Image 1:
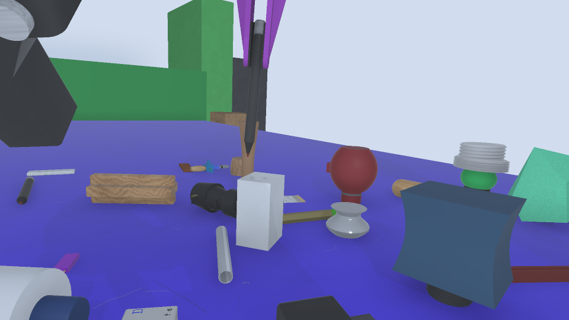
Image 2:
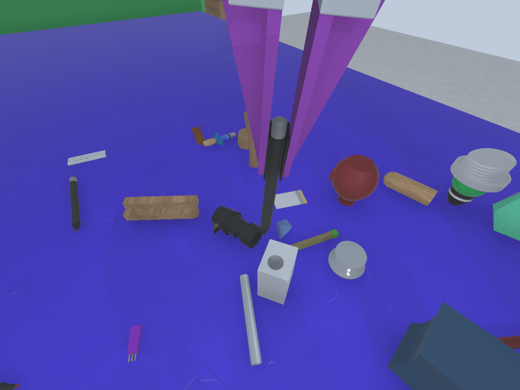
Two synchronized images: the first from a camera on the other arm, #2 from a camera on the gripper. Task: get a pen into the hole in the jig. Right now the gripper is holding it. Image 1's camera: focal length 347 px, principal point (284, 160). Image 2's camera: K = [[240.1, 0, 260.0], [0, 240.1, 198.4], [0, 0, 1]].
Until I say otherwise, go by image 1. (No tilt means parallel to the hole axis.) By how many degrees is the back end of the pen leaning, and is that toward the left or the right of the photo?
4°, toward the right.
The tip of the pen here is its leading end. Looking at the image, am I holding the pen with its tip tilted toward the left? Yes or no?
Yes
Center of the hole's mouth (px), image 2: (275, 262)
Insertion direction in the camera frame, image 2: [0.00, 0.68, 0.73]
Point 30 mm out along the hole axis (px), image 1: (259, 140)
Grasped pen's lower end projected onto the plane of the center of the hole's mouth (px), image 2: (263, 243)
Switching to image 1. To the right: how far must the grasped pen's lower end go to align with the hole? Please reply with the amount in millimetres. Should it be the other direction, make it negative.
+9.3
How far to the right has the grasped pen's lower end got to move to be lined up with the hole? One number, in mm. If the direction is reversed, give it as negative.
+9.3
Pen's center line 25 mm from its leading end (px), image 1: (250, 127)
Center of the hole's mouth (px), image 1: (258, 178)
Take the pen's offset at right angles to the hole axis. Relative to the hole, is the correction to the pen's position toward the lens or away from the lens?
Toward the lens
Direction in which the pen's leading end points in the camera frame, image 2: [-0.07, 0.69, 0.72]
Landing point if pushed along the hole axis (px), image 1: (247, 172)
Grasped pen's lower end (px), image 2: (263, 235)
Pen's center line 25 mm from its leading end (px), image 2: (266, 217)
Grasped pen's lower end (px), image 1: (247, 157)
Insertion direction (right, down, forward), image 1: [-0.04, 0.98, 0.17]
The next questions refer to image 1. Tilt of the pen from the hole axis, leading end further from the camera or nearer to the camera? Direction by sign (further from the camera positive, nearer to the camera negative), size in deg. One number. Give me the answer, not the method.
-1
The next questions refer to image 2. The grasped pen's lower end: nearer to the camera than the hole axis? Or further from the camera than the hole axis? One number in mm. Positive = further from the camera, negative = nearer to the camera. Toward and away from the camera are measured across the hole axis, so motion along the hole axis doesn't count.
+18.2
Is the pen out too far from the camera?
Yes
